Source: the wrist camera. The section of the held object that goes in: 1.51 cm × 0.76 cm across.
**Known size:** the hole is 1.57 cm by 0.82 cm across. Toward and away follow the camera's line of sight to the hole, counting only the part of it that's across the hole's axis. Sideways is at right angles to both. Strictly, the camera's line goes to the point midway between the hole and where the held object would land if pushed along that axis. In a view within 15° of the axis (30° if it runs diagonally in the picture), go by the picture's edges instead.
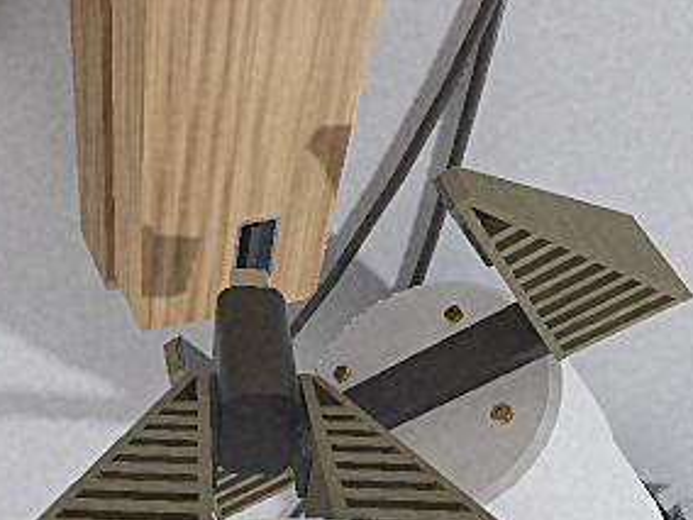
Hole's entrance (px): (254, 251)
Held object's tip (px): (245, 299)
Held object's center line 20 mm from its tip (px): (250, 356)
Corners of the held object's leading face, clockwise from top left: (229, 267), (266, 268), (260, 329), (225, 327)
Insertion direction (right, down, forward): [-0.32, -0.68, 0.66]
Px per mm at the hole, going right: 4.6
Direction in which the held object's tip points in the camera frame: [0.03, -0.61, 0.79]
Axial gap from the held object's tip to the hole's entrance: 10.9 mm
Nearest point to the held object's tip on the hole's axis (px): (275, 281)
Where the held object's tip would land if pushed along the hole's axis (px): (226, 268)
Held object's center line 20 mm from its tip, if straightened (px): (285, 363)
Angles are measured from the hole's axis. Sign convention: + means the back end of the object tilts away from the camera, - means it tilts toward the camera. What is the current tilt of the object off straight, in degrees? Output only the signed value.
-17.3
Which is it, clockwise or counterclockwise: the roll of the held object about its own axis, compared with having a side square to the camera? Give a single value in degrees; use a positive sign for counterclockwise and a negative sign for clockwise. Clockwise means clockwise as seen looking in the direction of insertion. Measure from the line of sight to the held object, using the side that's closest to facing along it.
-8.8
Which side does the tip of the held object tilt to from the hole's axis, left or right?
Right
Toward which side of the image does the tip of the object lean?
Right
